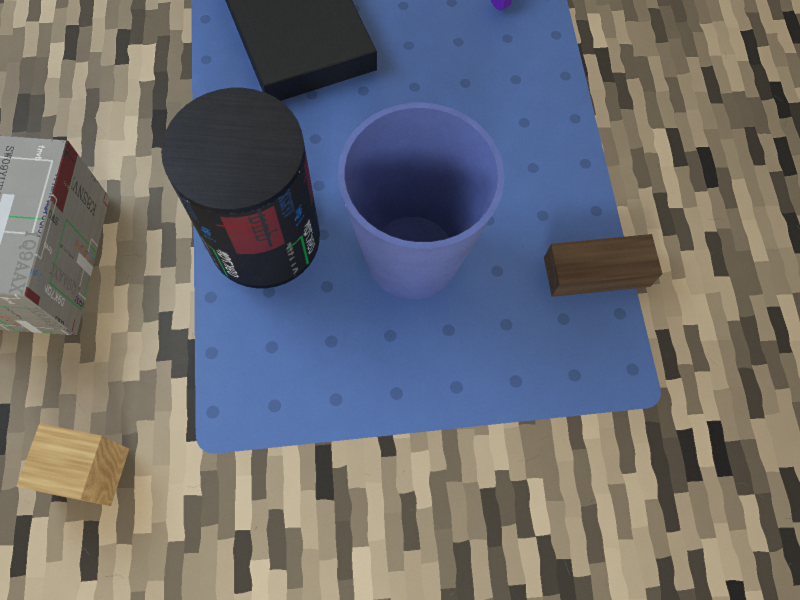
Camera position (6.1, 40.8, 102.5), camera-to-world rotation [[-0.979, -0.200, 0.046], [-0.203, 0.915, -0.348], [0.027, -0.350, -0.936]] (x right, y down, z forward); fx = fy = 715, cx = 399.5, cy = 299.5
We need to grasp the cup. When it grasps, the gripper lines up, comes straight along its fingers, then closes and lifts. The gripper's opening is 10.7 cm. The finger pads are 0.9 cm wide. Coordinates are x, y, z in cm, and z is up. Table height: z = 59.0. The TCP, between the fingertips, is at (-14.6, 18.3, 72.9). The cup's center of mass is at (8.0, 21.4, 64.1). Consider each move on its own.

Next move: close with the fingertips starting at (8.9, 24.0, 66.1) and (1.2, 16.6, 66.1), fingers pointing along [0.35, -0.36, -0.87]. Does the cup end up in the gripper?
No.

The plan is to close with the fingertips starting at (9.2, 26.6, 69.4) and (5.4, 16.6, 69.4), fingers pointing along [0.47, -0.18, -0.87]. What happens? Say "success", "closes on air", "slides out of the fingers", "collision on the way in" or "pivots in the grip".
success

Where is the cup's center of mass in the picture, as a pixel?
(416, 221)

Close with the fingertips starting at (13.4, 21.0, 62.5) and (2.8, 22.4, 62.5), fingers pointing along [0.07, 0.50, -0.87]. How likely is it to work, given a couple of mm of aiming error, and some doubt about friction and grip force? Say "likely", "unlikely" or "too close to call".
likely

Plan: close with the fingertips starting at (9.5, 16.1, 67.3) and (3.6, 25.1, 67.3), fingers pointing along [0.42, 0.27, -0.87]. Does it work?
Yes.
